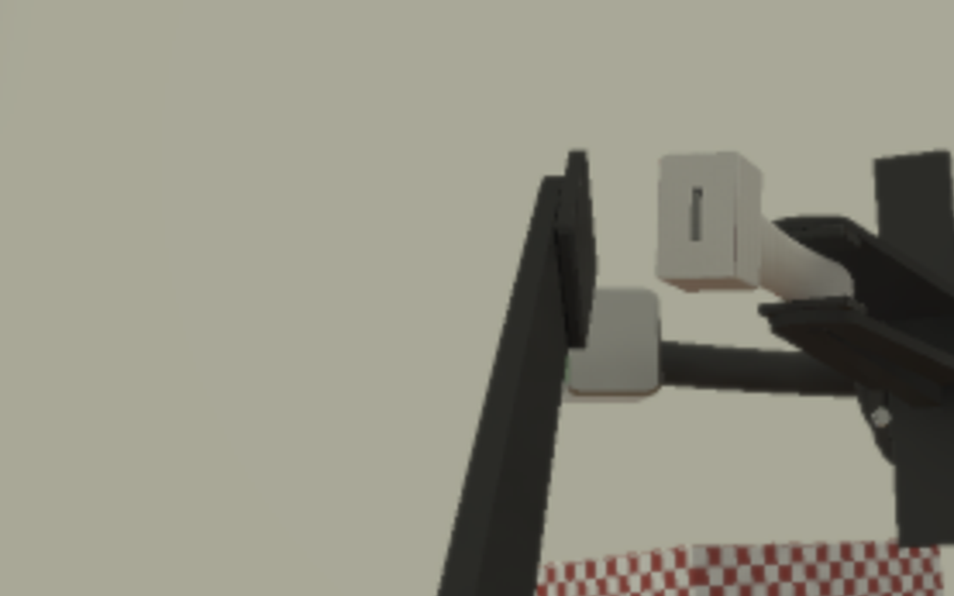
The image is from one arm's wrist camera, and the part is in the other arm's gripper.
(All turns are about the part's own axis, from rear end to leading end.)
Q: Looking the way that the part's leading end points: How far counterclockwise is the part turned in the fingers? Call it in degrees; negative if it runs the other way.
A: 4
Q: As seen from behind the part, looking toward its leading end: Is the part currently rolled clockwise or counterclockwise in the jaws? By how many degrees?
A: Counterclockwise, 4 degrees
